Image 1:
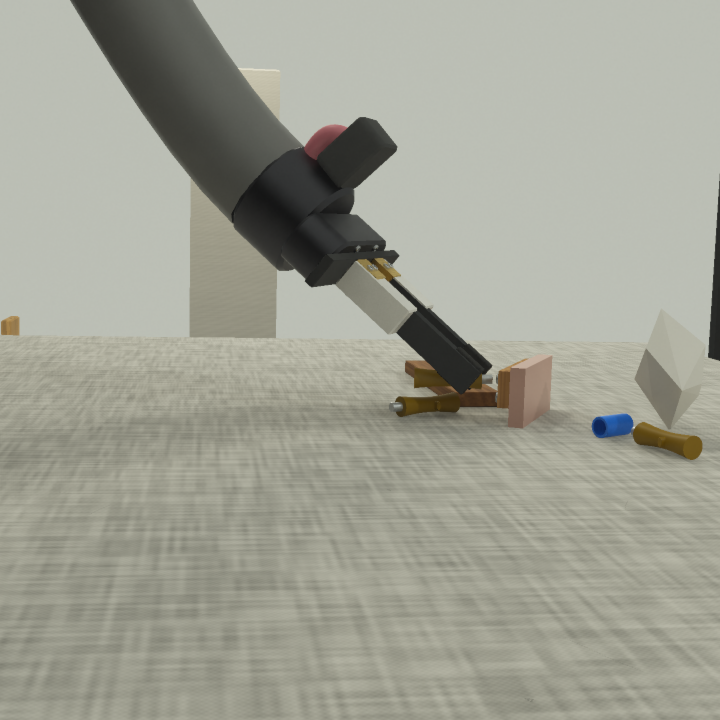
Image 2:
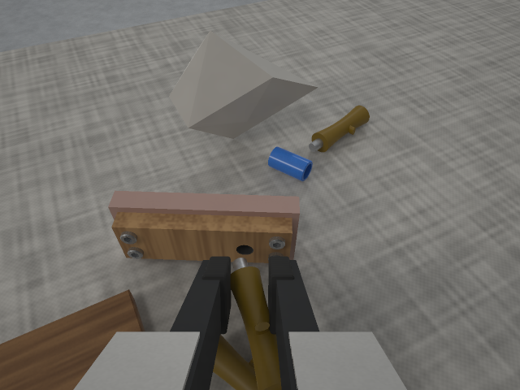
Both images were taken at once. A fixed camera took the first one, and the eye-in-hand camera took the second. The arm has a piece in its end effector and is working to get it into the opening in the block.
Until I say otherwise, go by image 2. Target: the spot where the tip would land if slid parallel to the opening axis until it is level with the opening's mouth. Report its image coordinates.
x=240, y=243
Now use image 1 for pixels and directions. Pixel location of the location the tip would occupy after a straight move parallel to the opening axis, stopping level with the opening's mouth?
x=506, y=380
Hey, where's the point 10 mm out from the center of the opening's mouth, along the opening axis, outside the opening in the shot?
x=488, y=386
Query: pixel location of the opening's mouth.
x=505, y=388
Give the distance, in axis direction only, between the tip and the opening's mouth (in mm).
8.2 mm
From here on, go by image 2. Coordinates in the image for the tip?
x=239, y=261
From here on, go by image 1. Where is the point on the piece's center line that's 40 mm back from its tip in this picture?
x=424, y=378
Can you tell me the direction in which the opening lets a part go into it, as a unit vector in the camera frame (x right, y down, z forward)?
[0.93, 0.07, -0.36]
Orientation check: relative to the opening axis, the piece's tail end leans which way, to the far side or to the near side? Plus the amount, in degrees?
near side, 19 degrees
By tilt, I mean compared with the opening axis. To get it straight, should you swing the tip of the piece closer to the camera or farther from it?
closer
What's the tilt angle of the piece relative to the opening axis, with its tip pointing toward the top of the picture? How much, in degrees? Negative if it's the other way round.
3
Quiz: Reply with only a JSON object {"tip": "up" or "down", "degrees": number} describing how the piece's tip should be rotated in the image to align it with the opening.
{"tip": "down", "degrees": 3}
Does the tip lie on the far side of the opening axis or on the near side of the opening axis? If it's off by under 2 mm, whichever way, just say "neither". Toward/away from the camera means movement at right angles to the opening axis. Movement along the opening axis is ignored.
neither
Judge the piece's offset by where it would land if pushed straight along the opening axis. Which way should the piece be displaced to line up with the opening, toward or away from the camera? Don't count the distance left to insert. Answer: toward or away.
toward
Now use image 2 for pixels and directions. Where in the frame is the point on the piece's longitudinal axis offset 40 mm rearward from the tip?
x=272, y=368
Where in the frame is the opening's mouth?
x=244, y=250
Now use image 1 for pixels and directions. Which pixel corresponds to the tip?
x=492, y=379
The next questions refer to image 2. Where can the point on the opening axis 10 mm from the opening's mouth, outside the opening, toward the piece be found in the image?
x=243, y=271
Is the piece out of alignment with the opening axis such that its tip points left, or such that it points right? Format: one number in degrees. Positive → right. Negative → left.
-19
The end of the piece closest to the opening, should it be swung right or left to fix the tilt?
It should be swung right.
